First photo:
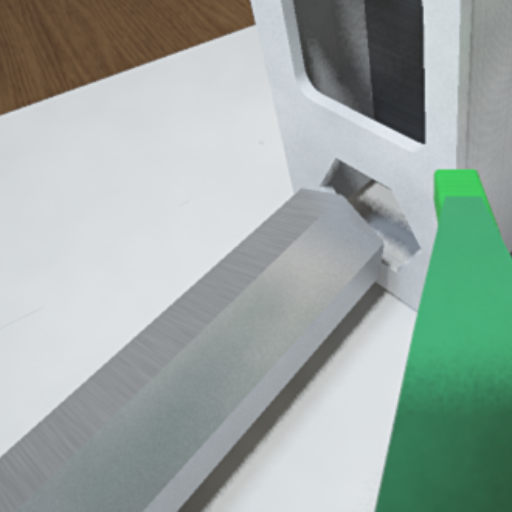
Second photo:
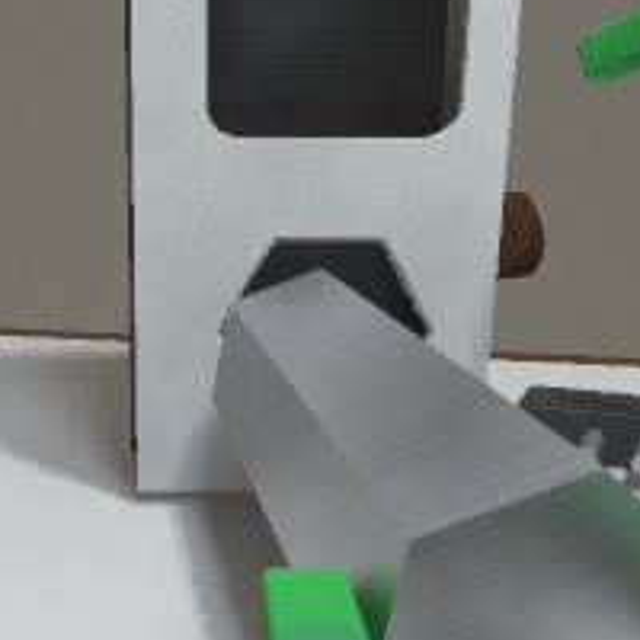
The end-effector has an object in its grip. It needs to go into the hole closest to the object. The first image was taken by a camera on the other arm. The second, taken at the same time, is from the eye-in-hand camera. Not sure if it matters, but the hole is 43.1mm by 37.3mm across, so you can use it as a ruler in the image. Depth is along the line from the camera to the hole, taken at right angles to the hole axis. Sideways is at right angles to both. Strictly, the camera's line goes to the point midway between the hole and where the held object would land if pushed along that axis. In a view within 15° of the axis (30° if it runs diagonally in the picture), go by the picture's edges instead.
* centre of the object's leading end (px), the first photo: (340, 232)
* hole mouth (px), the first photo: (367, 217)
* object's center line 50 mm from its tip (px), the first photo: (225, 349)
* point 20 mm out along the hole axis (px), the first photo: (323, 255)
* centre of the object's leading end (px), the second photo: (301, 363)
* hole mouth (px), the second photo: (325, 335)
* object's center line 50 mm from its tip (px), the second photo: (360, 432)
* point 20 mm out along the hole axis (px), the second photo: (337, 355)
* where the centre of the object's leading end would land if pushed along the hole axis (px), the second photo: (297, 356)
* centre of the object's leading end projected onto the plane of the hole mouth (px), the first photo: (356, 218)
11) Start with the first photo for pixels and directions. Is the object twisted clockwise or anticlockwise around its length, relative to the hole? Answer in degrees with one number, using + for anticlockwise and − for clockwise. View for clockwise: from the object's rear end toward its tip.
20
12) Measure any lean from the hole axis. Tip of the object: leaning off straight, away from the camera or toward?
Away
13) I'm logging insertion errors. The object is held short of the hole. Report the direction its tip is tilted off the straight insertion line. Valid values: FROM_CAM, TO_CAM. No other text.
FROM_CAM
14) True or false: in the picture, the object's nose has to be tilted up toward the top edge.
False
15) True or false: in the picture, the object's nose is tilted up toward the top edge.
True
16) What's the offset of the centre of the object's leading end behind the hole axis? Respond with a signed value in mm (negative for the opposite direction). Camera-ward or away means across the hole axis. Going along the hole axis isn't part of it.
7
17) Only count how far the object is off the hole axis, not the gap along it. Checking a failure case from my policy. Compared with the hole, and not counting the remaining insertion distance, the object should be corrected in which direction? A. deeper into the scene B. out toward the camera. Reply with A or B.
B
